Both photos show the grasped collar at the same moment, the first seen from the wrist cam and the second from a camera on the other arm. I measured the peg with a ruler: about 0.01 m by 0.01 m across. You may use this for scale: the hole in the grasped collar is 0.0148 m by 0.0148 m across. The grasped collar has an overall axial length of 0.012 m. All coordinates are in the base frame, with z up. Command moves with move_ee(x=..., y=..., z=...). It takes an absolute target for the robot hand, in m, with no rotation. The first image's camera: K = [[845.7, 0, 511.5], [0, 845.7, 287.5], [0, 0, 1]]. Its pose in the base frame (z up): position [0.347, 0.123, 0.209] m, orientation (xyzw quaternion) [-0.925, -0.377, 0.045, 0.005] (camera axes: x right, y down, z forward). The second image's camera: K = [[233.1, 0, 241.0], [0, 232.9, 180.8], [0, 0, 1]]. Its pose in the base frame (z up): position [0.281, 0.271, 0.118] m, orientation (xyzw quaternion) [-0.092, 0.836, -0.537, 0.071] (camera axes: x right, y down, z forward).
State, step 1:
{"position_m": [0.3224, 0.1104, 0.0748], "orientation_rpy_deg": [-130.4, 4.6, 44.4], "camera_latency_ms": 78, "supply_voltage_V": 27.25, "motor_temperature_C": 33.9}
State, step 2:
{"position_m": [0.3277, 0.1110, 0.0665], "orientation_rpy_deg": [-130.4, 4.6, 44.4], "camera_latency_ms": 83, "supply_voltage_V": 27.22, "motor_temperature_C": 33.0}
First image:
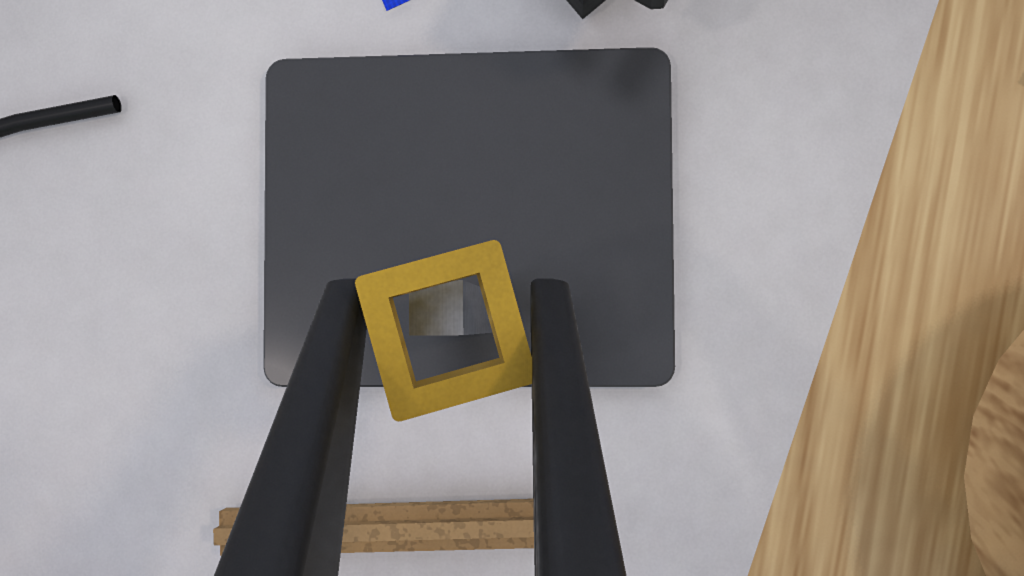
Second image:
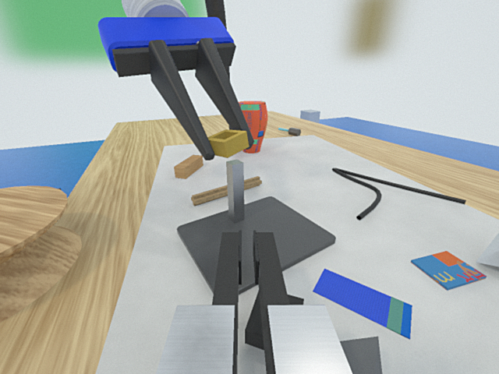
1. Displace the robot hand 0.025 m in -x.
move_ee(x=0.3027, y=0.1110, z=0.0665)
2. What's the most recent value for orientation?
[-130.4, 4.6, 44.4]
